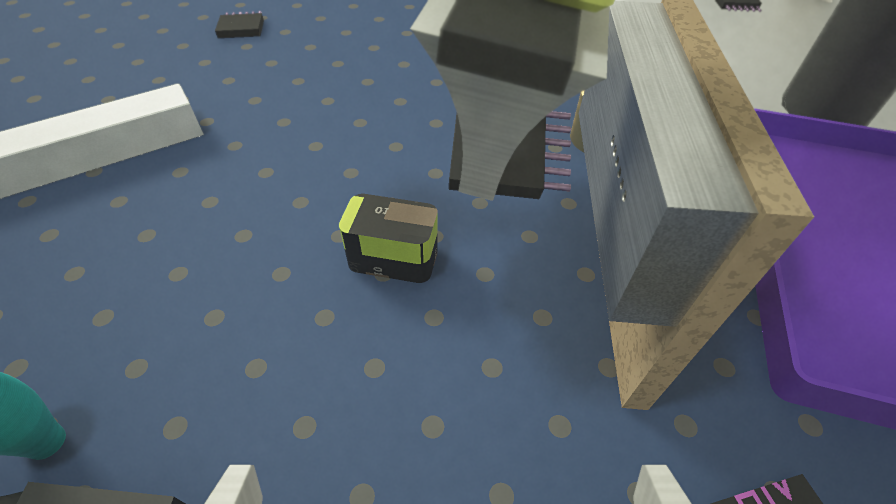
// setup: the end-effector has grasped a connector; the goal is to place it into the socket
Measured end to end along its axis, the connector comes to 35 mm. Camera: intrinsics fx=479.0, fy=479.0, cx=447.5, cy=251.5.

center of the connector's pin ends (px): (570, 151)
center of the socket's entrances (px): (618, 166)
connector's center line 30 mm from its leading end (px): (469, 140)
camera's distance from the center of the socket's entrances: 15.5 cm
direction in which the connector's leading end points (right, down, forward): [0.99, 0.11, 0.00]

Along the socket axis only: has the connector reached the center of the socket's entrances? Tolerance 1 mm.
no
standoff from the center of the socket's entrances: 15.2 mm
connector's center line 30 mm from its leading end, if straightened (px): (469, 144)
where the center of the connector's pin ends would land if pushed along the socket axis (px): (621, 154)

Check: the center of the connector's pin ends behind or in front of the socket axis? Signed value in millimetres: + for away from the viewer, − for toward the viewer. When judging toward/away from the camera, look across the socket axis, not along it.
-1.8

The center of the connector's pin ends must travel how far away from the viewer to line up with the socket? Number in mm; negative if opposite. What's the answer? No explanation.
1.8

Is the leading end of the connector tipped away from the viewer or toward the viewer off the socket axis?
away

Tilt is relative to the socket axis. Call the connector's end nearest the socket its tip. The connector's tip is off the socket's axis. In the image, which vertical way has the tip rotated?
Down

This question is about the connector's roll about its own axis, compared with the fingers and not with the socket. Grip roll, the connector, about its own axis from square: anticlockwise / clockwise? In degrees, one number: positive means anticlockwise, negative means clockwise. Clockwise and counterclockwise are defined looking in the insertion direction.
-17

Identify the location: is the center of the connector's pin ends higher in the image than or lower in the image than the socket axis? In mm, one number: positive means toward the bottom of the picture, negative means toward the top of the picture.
-3.6

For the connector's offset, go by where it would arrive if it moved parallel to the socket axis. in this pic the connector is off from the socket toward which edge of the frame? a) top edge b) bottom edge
a

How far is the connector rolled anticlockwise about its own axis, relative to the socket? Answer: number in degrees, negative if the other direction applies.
-17

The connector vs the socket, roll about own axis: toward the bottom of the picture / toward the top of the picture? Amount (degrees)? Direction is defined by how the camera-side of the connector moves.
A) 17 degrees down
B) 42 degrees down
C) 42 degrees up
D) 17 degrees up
A
